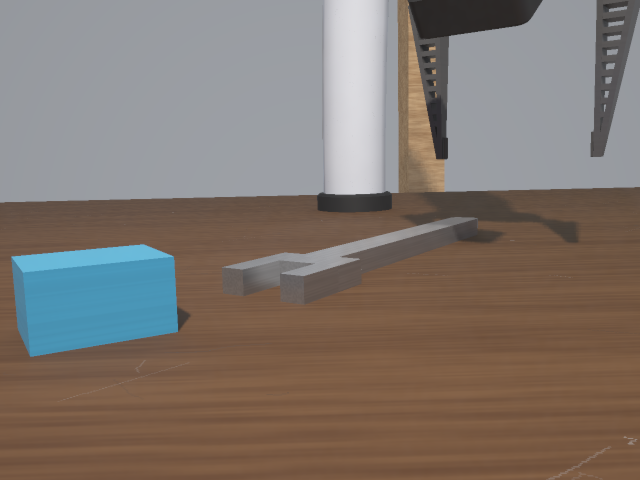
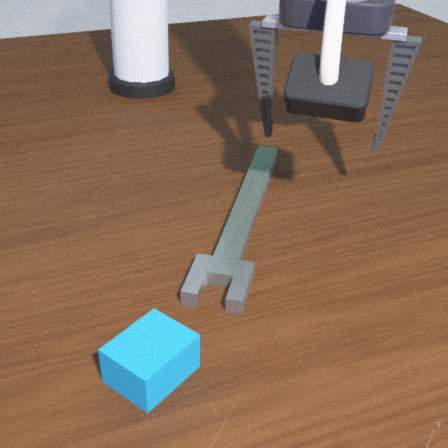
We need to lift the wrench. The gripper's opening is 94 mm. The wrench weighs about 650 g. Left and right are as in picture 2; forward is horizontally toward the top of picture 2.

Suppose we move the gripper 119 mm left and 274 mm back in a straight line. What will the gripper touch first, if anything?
Nothing
